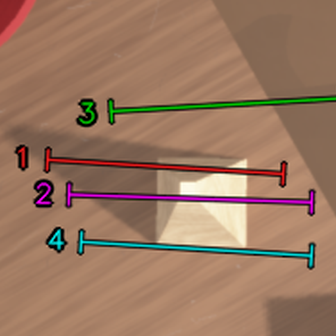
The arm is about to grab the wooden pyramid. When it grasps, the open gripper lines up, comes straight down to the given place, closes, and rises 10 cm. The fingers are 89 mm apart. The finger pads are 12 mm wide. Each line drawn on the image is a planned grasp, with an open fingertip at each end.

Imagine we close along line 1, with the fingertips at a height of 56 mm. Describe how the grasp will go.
It's held firmly, and lifts cleanly.
